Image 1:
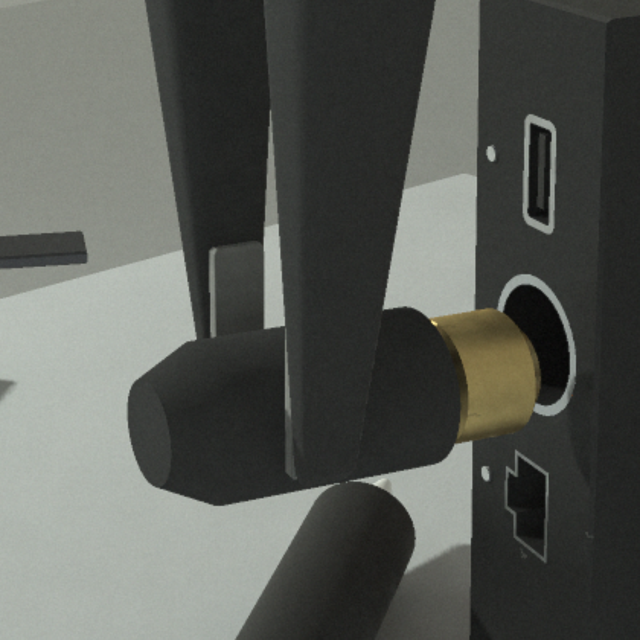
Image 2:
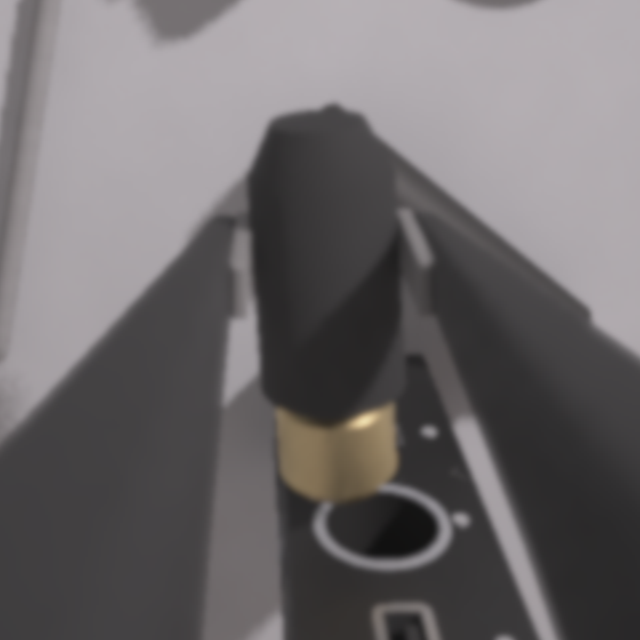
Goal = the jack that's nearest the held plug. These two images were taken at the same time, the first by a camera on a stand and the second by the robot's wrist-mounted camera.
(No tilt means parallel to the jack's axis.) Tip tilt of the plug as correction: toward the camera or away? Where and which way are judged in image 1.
As correction, the tip should be tilted 3° toward the camera.
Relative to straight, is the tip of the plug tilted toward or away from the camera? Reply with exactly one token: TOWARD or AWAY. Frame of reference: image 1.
AWAY
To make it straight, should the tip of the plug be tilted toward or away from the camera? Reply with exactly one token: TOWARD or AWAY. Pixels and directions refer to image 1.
TOWARD
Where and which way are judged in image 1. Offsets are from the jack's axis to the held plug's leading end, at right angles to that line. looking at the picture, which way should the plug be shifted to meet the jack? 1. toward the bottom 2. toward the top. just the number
2
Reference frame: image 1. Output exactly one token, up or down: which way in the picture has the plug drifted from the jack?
down
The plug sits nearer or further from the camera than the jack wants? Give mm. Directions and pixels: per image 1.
Nearer, 5.3 mm.
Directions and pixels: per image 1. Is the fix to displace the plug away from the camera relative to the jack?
Yes
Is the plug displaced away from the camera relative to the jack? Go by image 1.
No
